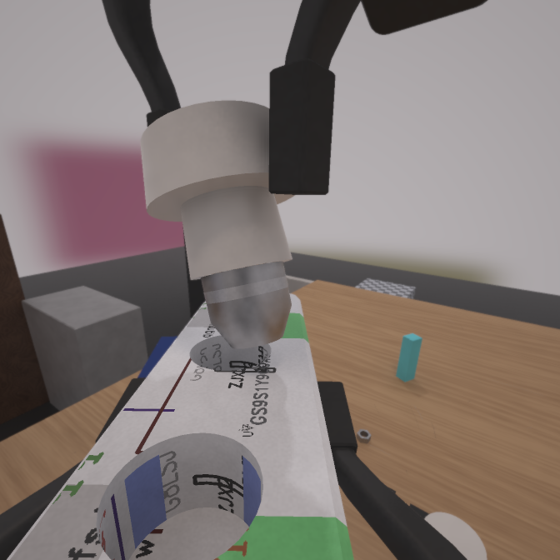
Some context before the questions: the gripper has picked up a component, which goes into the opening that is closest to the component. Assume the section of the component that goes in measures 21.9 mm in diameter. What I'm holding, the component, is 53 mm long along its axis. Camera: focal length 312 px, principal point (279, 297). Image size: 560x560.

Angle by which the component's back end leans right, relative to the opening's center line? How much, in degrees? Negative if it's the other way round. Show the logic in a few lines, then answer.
Tip at (257, 340)
50 mm back along its center line: (217, 152)
If it were straight, that would be at (256, 134)
The difference has a component of 40.1 px left
At about 4.22 px/mm, that's 40.1 / 4.22 = 9.5 mm
Its back end leans asin(9.5 / 50) = 11° that way, so its tip points right
Answer: -11
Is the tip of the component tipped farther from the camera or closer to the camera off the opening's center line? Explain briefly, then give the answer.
If it were straight, the component would be seen about 65° from end-on
It's seen about 79° from end-on
Its back end leans 79 - 65 = 14° farther from the camera, so its tip points closer to the camera
Answer: closer
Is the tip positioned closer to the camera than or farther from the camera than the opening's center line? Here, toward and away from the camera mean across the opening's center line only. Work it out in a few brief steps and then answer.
Tip at (257, 340), opening at (231, 350)
Gap along the axis ≈ 8.6 mm
Pushed straight in, it lands at (257, 369)
Its miss has a component of 20.0 px closer to the camera
Scale that way ≈ 1.62 px/mm
Offset = 20.0 / 1.62 = 12.3 mm
Answer: closer
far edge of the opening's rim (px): (232, 334)
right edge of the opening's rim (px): (271, 348)
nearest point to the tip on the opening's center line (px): (230, 324)
